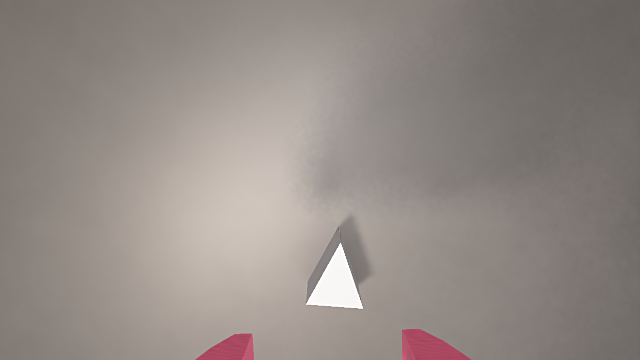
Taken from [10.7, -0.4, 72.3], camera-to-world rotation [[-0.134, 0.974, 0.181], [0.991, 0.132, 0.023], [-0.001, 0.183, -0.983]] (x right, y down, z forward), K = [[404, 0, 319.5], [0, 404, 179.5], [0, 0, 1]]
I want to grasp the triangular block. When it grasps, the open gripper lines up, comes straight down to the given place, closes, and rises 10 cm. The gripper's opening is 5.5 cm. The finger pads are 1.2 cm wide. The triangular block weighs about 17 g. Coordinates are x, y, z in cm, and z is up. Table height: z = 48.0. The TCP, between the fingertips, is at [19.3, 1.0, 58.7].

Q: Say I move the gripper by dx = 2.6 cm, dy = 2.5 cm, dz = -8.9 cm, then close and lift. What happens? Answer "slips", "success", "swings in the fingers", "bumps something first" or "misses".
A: bumps something first

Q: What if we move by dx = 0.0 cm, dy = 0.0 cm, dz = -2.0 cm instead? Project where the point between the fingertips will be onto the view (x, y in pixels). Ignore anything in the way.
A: [326, 316]

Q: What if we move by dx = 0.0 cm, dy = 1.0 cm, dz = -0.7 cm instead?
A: [352, 336]

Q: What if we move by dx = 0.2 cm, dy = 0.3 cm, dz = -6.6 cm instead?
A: [330, 276]

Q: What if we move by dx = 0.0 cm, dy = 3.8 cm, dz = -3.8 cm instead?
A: [405, 306]

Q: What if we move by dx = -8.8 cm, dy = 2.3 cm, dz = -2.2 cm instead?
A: [416, 113]

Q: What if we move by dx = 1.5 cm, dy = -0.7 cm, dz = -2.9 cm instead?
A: [306, 335]
